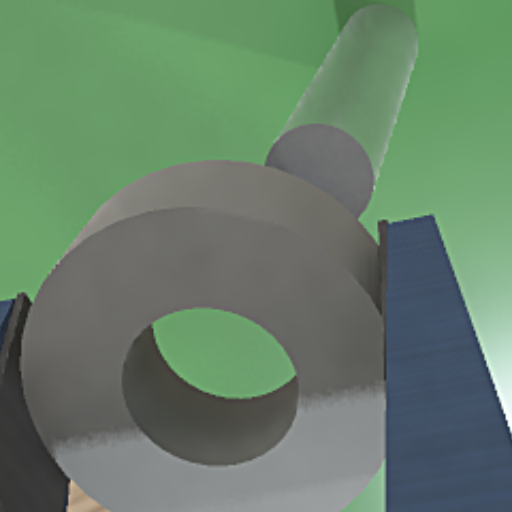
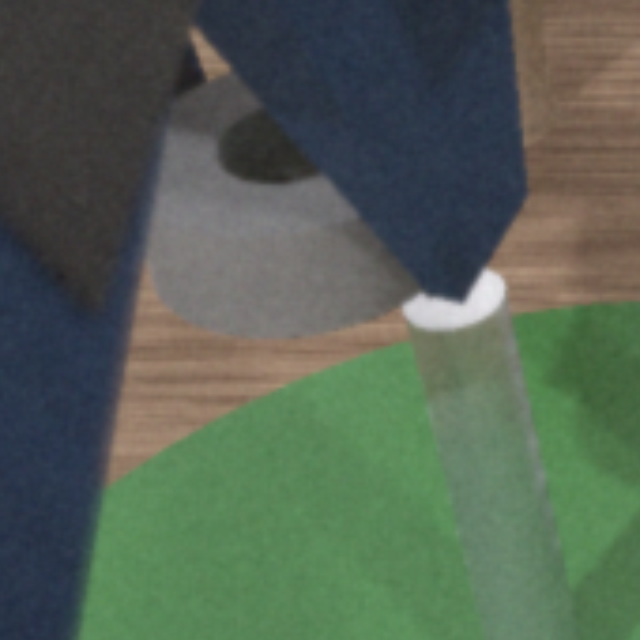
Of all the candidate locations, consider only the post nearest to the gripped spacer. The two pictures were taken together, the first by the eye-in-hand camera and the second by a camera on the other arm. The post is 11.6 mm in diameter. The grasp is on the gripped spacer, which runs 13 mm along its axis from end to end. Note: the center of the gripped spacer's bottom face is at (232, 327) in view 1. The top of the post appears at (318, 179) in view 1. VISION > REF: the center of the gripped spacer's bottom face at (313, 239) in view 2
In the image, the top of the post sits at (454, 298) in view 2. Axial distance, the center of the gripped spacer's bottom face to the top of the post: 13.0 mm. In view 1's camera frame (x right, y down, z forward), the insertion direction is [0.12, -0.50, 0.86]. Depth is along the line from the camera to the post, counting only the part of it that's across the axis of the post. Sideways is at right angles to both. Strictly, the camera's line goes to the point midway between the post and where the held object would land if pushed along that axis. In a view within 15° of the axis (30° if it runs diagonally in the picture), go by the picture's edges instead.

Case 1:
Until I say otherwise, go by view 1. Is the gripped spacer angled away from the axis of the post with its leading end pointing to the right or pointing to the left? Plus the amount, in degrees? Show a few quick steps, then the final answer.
Leading end at (232, 327)
10 mm back along its center line: (216, 373)
If it were straight, that would be at (209, 374)
The difference has a component of 5.5 px to the right
At about 10.88 px/mm, that's 5.5 / 10.88 = 0.5 mm
Its tail end leans asin(0.5 / 10) = 3° that way, so its leading end points to the left
Answer: 3 degrees left

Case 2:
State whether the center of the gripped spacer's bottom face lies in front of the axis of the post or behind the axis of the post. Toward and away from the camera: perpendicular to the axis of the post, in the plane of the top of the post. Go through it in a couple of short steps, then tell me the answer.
View 1: leading end at (232, 327), post at (318, 179)
View 2: leading end at (313, 239), post at (454, 298)
Let g be the gap along the axis, d the offset away from view 1's camera, and s the offset to the right in view 1
s ≈ -1.5 mm
In view 1 it looks 16.9 mm out along the axis: 0.35 g + 0.94 d + 0.02 s = 16.9
In view 2 it looks 10.0 mm out along the axis: 0.82 g - 0.11 d - 0.56 s = 10.0
Solving: g = 12.9 mm, d = 13.2 mm
Answer: Behind
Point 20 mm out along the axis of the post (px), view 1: (285, 251)
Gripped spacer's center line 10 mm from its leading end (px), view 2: (298, 165)
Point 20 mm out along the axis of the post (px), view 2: (421, 153)
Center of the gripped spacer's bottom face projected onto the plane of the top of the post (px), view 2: (338, 333)
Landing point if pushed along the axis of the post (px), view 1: (257, 276)

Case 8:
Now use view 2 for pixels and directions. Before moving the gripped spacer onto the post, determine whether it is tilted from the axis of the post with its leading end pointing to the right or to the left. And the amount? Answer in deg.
3 degrees left

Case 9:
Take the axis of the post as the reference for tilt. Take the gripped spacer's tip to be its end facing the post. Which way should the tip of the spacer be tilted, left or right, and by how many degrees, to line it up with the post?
Right, 3 degrees
